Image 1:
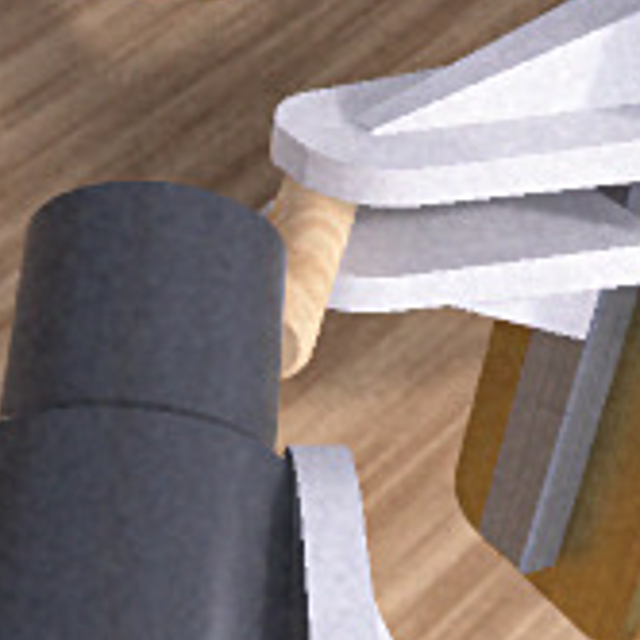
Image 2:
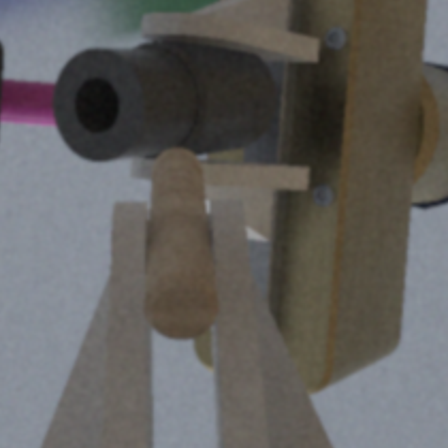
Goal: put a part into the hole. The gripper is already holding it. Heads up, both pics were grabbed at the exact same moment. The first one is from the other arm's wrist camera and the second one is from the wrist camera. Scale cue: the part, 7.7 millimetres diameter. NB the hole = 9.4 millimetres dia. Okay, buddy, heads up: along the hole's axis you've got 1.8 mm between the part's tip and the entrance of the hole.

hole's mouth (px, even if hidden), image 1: (155, 251)
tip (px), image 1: (264, 345)
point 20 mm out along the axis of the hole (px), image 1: (178, 30)
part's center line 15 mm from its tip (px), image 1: (294, 264)
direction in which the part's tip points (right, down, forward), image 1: [-0.25, 0.47, -0.85]
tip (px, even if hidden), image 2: (177, 170)
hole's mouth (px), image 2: (96, 105)
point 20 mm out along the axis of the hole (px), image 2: (13, 110)
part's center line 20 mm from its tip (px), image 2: (178, 215)
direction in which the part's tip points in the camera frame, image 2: [0.01, -0.26, 0.96]
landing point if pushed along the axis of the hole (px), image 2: (183, 169)
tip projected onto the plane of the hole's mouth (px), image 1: (263, 364)

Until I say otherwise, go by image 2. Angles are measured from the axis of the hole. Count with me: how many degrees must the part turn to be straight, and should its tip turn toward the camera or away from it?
31 degrees, toward the camera.

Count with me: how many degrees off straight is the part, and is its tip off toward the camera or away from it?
31 degrees, away from the camera.

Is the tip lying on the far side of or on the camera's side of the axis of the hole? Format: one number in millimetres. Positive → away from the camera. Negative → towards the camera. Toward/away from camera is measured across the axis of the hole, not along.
-15.4

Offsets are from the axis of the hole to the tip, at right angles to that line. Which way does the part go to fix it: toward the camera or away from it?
Away from the camera, 15.4 mm.

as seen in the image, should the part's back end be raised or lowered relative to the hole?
it should be raised.

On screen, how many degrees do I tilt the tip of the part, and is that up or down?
15°, down

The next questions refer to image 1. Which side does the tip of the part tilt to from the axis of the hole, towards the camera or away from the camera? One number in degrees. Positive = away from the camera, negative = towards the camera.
-33

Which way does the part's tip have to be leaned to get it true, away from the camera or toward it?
Away
